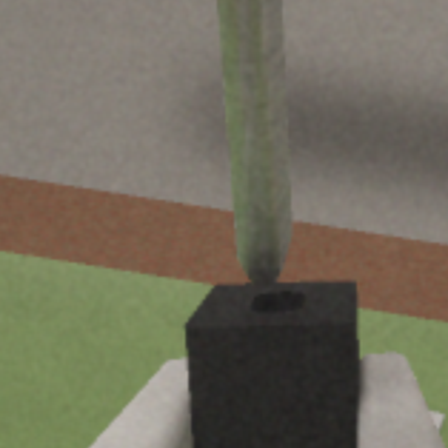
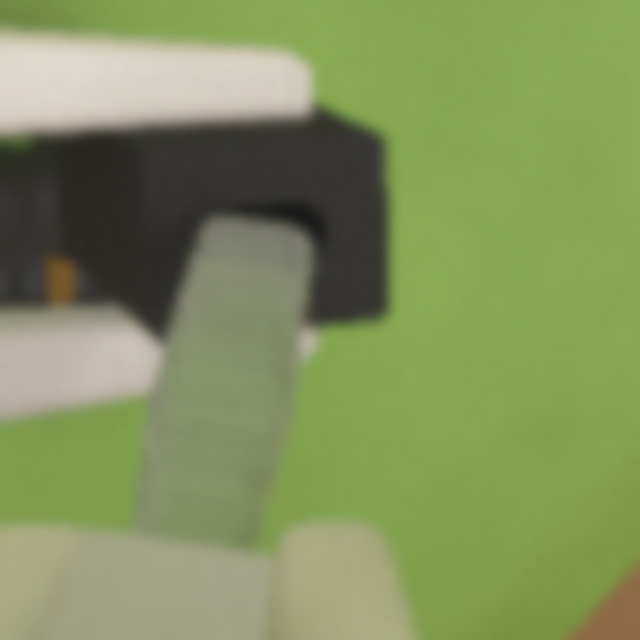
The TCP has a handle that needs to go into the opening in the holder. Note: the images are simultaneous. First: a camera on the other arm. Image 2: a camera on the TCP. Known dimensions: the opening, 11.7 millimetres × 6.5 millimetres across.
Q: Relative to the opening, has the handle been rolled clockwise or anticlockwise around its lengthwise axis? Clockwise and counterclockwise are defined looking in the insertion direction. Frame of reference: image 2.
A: Clockwise
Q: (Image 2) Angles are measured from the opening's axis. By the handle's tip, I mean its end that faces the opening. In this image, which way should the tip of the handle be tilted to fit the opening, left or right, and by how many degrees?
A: Left, 20 degrees
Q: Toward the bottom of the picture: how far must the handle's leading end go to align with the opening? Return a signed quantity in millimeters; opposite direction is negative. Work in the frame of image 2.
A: 0.9
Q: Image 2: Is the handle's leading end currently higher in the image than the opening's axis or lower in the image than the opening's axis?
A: Higher
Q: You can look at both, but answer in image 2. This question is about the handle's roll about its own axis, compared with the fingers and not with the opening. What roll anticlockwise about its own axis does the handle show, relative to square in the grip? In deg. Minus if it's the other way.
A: -10
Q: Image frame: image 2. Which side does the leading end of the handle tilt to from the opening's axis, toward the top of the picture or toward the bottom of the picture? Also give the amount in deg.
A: 1 deg up
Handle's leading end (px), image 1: [267, 273]
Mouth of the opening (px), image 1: [278, 301]
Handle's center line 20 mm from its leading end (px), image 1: [257, 113]
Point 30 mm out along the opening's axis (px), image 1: [266, 46]
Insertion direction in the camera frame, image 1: [0.02, 0.98, 0.21]
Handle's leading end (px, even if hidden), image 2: [257, 237]
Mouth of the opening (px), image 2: [269, 237]
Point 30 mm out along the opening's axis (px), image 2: [377, 310]
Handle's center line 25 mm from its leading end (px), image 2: [241, 311]
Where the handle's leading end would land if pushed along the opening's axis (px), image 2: [244, 229]
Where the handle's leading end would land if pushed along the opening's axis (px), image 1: [268, 306]
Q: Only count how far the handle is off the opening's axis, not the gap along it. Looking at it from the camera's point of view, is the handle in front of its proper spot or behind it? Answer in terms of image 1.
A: front
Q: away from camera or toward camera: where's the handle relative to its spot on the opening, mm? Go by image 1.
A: toward camera, 2.3 mm
